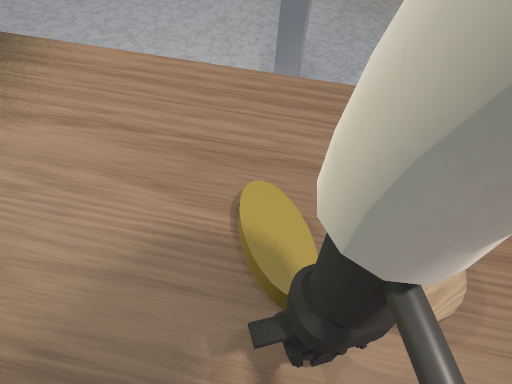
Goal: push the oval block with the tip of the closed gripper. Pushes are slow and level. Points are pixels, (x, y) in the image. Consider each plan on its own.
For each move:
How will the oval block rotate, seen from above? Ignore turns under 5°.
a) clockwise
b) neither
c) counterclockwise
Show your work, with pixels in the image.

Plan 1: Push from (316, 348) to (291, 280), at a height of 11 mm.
Center of mass: (275, 240)
Looking along the push, its line passes 2 mm right of the center of mass.
That leaves almost no lever to turn it.
Answer: b

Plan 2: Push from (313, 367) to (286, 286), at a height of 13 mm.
Center of mass: (275, 240)
Looking along the push, its line passes 4 mm left of the center of mass.
That leaves almost no lever to turn it.
Answer: b
